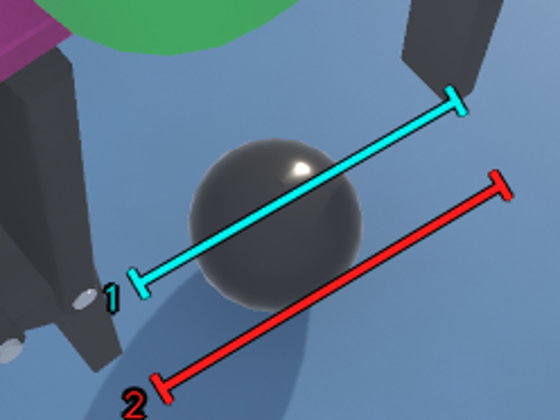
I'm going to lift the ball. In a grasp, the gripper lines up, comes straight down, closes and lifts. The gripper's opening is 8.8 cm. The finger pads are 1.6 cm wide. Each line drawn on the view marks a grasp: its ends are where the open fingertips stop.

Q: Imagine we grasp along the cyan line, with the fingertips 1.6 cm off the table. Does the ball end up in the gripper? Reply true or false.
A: true
